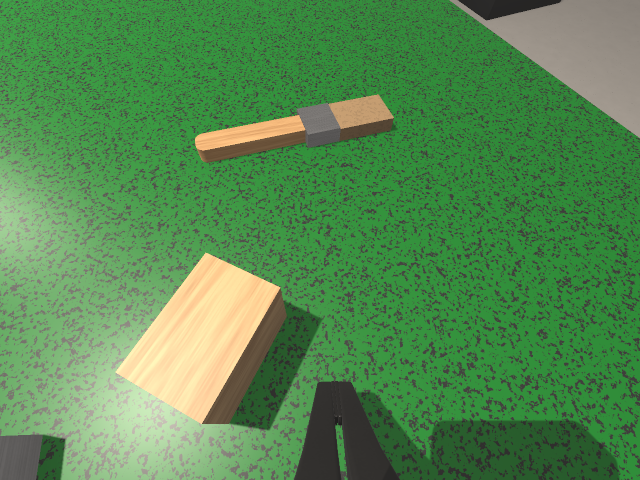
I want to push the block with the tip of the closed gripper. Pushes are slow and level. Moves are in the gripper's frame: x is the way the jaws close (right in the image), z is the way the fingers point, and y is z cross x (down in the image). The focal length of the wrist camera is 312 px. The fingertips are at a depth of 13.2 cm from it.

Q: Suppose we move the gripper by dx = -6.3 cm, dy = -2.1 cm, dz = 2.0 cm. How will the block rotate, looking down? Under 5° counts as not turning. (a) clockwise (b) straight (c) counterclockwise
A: c

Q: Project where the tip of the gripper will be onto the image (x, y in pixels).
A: (197, 318)

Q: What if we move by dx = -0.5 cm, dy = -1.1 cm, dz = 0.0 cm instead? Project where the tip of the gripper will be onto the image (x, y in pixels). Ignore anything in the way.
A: (324, 361)

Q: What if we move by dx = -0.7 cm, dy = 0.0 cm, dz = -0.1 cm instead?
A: (318, 386)
